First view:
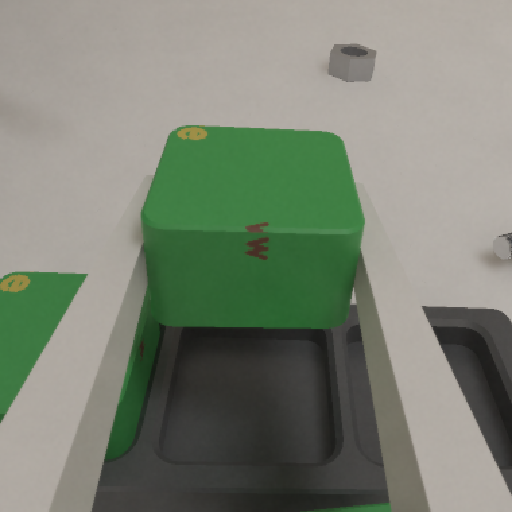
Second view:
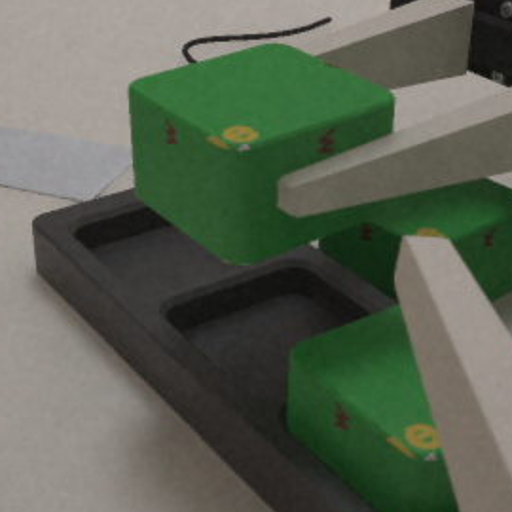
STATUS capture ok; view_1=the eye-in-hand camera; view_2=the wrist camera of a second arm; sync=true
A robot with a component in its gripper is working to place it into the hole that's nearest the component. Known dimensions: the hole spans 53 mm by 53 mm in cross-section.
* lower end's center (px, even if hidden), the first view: (253, 262)
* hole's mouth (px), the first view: (251, 378)
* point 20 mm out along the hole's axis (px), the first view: (253, 338)
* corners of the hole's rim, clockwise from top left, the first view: (183, 314), (325, 319), (338, 460), (153, 457)
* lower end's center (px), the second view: (259, 201)
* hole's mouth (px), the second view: (281, 320)
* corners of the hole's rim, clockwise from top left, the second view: (156, 306), (299, 257), (411, 335), (258, 397)
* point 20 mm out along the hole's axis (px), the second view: (283, 261)
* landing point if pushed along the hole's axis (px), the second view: (256, 332)
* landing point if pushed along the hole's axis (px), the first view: (249, 354)
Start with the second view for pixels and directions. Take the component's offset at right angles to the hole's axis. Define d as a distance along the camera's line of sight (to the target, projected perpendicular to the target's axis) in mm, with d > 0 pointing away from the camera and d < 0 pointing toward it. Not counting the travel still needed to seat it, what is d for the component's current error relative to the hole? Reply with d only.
-6.6
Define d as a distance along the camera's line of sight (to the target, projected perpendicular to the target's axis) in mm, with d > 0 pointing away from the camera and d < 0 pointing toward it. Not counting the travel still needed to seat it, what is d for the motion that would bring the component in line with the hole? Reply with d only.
6.6
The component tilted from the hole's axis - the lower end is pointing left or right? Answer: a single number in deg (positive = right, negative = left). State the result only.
1
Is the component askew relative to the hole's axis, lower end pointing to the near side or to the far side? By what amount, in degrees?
1 degree to the far side
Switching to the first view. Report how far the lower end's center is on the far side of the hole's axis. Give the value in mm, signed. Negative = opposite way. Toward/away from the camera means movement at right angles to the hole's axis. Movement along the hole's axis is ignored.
9.7
